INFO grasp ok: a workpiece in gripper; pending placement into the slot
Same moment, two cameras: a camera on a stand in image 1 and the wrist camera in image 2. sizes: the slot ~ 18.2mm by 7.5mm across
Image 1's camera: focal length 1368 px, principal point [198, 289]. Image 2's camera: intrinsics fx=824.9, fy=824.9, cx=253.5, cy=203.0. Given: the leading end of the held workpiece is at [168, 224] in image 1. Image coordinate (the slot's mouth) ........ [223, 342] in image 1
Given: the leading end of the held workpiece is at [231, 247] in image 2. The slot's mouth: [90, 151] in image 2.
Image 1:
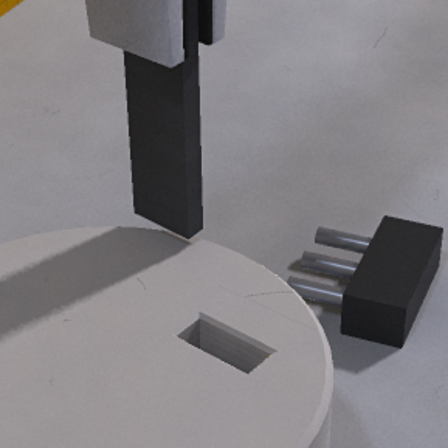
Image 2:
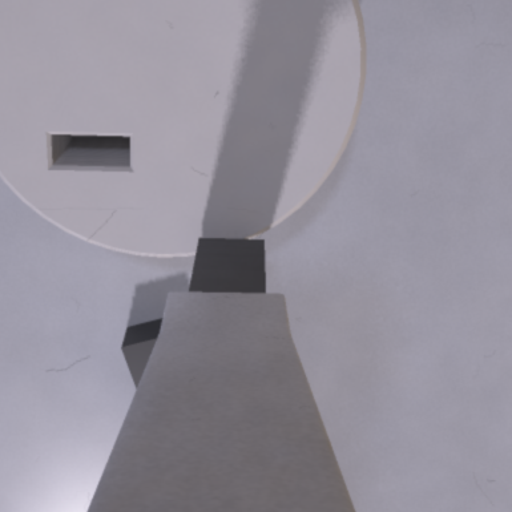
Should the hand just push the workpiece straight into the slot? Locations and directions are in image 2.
No. Move the workpiece 38 mm left and 13 mm toward the camera. Then slide it straight in.
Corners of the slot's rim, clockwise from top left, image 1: [175, 333], [199, 314], [271, 351], [247, 370]
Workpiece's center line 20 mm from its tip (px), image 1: [165, 148]
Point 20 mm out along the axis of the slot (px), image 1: [222, 260]
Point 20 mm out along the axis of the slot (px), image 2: [73, 178]
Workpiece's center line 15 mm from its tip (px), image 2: [229, 270]
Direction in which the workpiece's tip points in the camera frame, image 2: [0.00, -0.30, 0.95]
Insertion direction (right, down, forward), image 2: [-0.01, -0.34, 0.94]
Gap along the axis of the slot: 2 mm
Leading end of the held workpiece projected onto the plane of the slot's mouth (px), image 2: [231, 244]
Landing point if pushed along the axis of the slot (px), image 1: [168, 230]
